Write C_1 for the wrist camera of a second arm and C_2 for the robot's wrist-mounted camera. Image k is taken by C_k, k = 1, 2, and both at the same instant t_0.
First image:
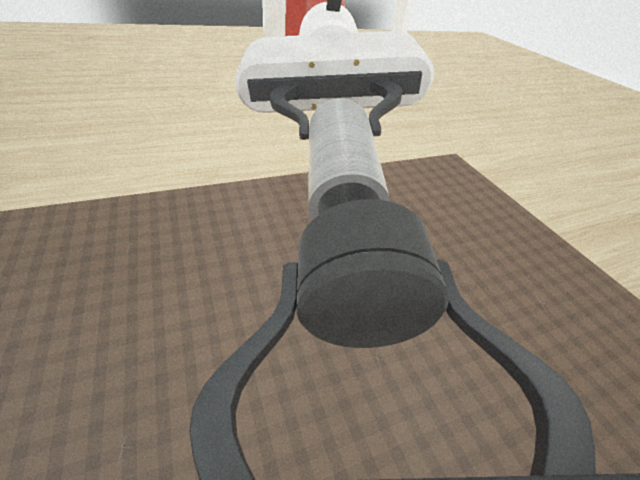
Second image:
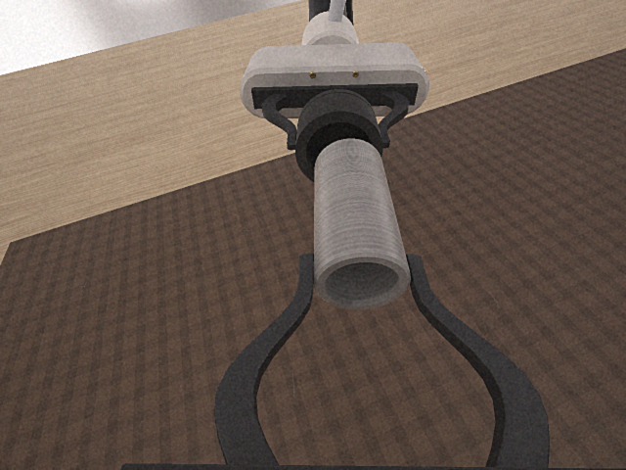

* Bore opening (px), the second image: [338, 153]
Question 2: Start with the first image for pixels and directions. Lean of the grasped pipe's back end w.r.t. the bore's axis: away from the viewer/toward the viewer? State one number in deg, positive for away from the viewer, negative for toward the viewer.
0
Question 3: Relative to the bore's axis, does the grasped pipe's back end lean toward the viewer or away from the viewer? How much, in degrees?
0 deg
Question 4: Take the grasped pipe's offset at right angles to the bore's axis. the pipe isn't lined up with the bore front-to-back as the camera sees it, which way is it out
forward, toward the camera
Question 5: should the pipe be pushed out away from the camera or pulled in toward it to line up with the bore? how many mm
pushed out away from the camera, 4.5 mm
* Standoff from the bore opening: 23.1 mm
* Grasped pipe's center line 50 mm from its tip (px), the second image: [355, 230]
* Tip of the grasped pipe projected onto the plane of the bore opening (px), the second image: [345, 147]
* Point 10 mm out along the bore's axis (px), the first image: [359, 233]
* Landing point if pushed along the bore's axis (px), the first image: [353, 243]
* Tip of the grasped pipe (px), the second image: [348, 169]
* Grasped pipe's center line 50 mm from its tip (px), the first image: [342, 153]
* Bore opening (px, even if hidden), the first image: [362, 249]
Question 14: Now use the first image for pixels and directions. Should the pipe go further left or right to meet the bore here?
right
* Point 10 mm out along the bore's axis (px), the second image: [339, 162]
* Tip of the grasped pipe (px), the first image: [349, 208]
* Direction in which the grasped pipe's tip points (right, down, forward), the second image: [0.01, -0.72, 0.69]
